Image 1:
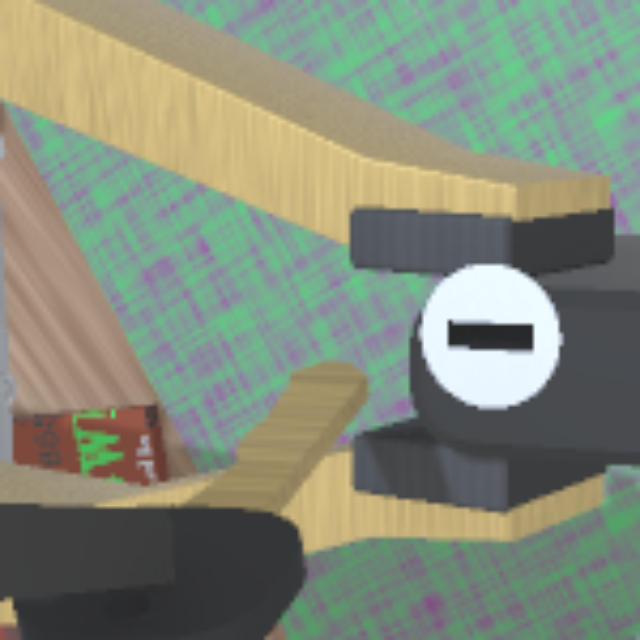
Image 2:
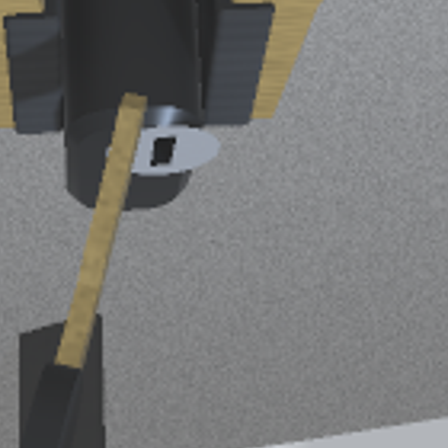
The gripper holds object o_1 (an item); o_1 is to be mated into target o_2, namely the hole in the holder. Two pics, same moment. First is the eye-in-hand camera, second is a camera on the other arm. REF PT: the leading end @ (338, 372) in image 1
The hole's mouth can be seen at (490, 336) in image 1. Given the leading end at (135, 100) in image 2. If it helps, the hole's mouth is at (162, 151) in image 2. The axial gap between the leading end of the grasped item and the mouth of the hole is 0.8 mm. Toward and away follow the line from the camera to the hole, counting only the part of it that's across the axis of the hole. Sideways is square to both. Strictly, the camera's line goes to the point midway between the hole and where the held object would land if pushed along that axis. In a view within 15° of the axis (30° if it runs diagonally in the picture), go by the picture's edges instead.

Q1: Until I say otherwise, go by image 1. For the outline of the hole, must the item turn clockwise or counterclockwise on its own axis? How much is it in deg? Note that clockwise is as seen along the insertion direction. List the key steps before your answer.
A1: Across its leading end, its midline runs from (326, 371) to (350, 372)
Matched to the hole, that would run from (326, 371) to (350, 373)
So it's rolled about 1° counterclockwise
Answer: Clockwise, 1°
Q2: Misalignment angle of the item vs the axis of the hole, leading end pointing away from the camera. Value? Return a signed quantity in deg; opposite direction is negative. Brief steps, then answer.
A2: Leading end at (338, 372)
50 mm back along its center line: (127, 628)
If it were straight, that would be at (112, 471)
The difference has a component of 67.2 px away from the camera
At about 11.22 px/mm, that's 67.2 / 11.22 = 6.0 mm
Its back end leans asin(6.0 / 50) = 7° that way, so its leading end points toward the camera
Answer: -7
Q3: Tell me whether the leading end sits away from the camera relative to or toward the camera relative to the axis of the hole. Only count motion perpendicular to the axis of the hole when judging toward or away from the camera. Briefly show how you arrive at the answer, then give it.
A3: Image 1: leading end at (338, 372), hole at (490, 336)
Image 2: leading end at (135, 100), hole at (162, 151)
Let g be the gap along the axis, d the offset away from image 1's camera, and s the offset downward in image 1
s ≈ -3.1 mm
In image 1 it looks 15.5 mm out along the axis: 0.31 g + 0.95 d + 0.02 s = 15.5
In image 2 it looks -5.9 mm out along the axis: 0.91 g - 0.38 d + 0.14 s = -5.9
Solving: g = 0.7 mm, d = 16.1 mm
Answer: Away
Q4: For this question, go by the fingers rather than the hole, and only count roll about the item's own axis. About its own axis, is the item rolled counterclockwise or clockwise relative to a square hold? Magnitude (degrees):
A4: Clockwise, 4°
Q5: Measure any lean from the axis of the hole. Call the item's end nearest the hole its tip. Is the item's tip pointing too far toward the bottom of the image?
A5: No
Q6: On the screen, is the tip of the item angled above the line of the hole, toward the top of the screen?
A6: Yes
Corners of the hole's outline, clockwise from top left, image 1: (448, 320), (533, 325), (532, 352), (448, 347)
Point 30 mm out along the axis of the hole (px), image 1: (392, 384)
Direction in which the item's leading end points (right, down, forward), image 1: [0.23, -0.47, 0.85]
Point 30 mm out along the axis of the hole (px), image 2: (174, 379)
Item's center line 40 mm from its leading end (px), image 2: (49, 441)
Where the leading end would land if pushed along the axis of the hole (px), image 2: (135, 93)
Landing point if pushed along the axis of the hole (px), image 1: (341, 371)
